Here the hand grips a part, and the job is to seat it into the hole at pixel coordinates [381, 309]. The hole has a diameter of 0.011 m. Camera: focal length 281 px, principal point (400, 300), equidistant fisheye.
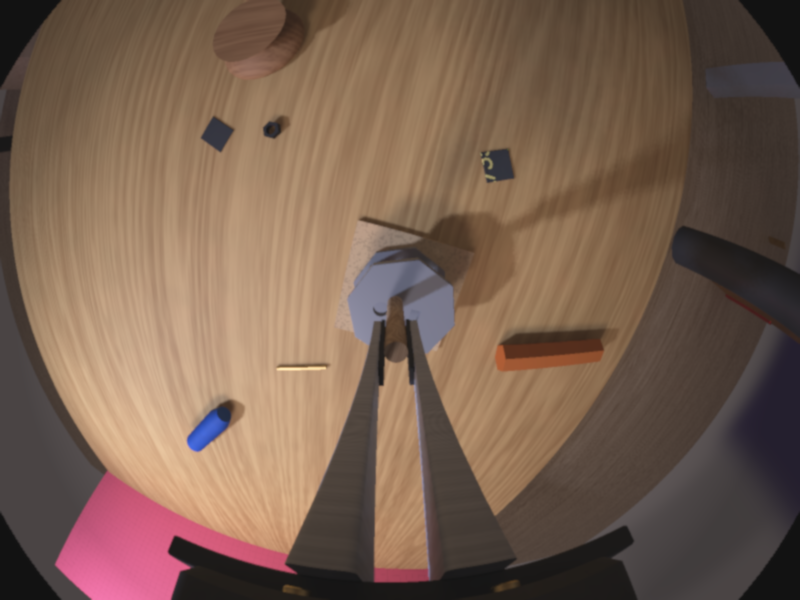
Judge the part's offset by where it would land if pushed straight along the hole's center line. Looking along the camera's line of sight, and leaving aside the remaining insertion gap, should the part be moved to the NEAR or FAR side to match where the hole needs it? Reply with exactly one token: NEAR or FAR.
FAR
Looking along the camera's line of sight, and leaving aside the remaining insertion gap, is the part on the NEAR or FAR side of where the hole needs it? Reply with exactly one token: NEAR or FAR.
NEAR
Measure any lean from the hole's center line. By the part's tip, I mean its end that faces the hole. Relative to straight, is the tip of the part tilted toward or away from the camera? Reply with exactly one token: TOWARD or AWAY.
AWAY
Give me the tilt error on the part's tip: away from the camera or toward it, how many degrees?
Away from the camera, 6°
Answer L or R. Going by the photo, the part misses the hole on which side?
R
